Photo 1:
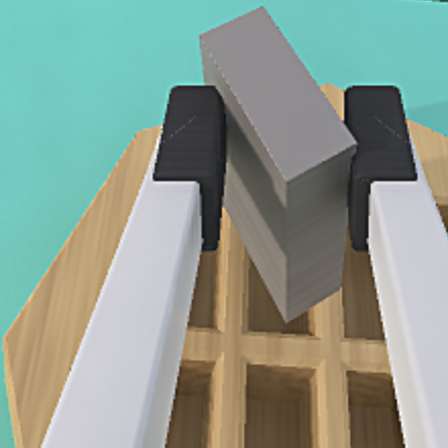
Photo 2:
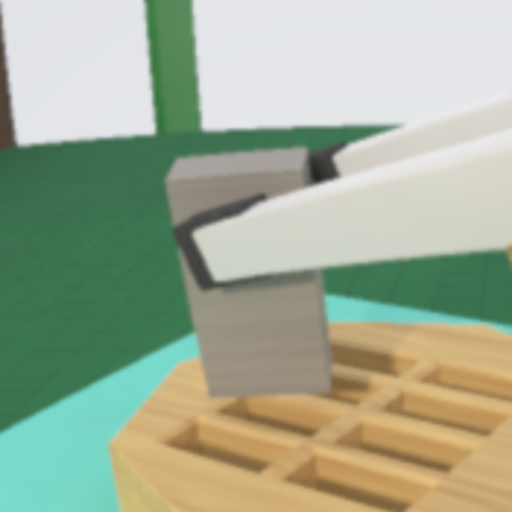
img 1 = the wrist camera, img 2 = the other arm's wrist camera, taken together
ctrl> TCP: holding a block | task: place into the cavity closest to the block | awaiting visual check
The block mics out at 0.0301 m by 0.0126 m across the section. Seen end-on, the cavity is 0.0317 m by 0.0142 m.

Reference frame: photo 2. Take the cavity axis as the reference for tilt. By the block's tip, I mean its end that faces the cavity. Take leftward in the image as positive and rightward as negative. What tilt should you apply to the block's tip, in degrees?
3°
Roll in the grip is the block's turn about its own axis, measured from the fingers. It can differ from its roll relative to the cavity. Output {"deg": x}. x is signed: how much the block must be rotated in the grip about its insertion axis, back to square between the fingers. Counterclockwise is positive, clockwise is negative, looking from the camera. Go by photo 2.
{"deg": -30}
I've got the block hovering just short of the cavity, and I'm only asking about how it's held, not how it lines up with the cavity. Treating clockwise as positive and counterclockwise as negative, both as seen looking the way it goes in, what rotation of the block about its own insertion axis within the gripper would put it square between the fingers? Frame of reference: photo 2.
30°
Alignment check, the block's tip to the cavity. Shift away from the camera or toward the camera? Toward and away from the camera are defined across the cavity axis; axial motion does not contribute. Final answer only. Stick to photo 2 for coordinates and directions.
Away
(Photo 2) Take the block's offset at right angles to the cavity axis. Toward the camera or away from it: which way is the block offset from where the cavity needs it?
Toward
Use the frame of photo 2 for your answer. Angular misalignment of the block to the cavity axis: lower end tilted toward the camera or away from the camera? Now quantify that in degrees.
Away, 11°
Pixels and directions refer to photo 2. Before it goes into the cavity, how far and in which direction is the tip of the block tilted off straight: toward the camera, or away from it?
11° away from the camera
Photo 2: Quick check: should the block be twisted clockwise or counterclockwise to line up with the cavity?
clockwise
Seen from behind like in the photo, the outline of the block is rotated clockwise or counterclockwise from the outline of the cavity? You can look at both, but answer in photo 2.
counterclockwise
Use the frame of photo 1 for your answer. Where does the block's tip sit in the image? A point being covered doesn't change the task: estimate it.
[276, 240]
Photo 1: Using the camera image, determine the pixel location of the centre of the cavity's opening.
[282, 253]
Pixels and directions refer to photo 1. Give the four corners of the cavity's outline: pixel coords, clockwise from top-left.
[252, 183], [311, 189], [316, 333], [248, 328]
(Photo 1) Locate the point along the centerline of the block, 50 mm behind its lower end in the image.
[274, 115]
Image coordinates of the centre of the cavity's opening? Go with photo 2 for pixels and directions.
[276, 410]
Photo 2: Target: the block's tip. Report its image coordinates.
[271, 381]
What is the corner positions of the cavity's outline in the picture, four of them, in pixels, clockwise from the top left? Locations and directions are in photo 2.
[212, 408], [246, 388], [342, 411], [309, 434]
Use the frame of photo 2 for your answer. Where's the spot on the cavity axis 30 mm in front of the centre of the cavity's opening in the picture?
[266, 300]
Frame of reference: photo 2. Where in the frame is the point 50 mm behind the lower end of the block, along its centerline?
[242, 199]
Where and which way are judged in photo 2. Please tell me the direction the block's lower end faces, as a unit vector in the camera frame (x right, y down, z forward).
[0.06, 0.77, 0.64]
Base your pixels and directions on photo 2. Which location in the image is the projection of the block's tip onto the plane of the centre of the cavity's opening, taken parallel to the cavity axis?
[274, 416]
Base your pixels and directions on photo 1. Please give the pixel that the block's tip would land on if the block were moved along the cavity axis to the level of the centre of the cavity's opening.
[268, 262]
